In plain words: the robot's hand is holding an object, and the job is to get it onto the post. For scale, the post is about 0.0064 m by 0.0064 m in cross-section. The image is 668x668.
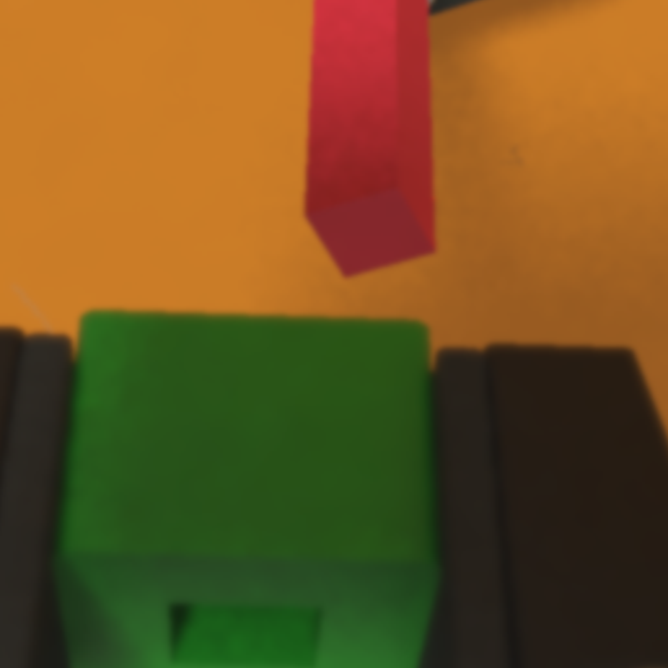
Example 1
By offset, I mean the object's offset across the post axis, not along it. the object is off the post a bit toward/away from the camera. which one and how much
toward, 5.5 mm
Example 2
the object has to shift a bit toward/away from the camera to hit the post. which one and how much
away, 5.5 mm
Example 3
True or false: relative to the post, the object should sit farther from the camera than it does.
True
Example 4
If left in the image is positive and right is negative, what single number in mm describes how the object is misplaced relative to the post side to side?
+6.5 mm
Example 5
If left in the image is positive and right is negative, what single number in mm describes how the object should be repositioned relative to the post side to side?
-6.5 mm
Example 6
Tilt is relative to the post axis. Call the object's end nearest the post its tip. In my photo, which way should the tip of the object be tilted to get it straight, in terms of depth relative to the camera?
Away from the camera
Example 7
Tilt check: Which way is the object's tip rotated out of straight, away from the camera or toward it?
The tip is rotated 7° toward the camera.
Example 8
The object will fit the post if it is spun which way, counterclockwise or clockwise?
counterclockwise
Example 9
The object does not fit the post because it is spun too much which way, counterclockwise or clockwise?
clockwise
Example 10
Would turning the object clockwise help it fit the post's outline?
No.
